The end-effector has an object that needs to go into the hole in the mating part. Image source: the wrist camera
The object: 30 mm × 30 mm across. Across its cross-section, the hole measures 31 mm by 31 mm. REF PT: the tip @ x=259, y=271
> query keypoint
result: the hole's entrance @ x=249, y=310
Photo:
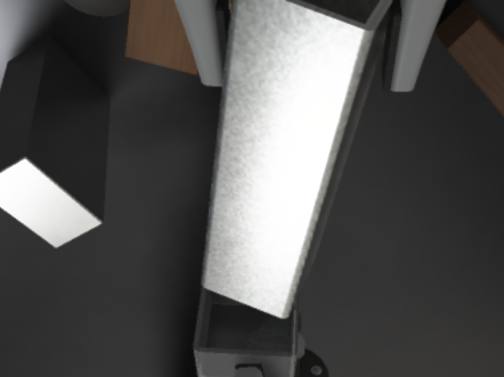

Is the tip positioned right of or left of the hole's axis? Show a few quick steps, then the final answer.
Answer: Tip at x=259, y=271, hole at x=249, y=310
Gap along the axis ≈ 15.0 mm
Pushed straight in, it lands at x=259, y=296
Its miss has a component of 9.7 px right
Scale that way ≈ 2.89 px/mm
Offset = 9.7 / 2.89 = 3.4 mm
=> Right
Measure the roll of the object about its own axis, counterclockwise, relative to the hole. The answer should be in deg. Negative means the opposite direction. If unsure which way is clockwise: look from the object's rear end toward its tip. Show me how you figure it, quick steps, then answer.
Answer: Across its tip, its midline runs from x=217, y=254 to x=302, y=287
Matched to the hole, that would run from x=214, y=264 to x=304, y=277
So it's rolled about 18° clockwise
=> -18
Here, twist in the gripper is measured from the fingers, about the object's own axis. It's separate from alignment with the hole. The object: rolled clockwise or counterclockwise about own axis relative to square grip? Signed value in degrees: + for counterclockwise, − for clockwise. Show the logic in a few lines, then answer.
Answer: Across its tip, its midline runs from x=217, y=254 to x=302, y=287
Square in the fingers, that would run from x=214, y=264 to x=304, y=278
So it's rolled about 17° clockwise
=> -17
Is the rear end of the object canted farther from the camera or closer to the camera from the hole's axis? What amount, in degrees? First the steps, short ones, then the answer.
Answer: Tip at x=259, y=271
50 mm back along its center line: x=286, y=149
If it were straight, that would be at x=263, y=157
The difference has a component of 11.2 px farther from the camera
At about 2.6 px/mm, that's 11.2 / 2.6 = 4.3 mm
Its rear end leans asin(4.3 / 50) = 5° that way, so its tip points closer to the camera
=> Farther, 5 degrees
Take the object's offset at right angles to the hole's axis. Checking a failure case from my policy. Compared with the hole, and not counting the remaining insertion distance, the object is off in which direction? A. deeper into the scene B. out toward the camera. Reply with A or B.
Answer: A
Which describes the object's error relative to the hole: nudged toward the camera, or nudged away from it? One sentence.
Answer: It's nudged away from the camera.
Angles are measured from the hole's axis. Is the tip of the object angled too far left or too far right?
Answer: Too far left
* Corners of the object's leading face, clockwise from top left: x=235, y=227, x=315, y=258, x=287, y=320, x=198, y=285
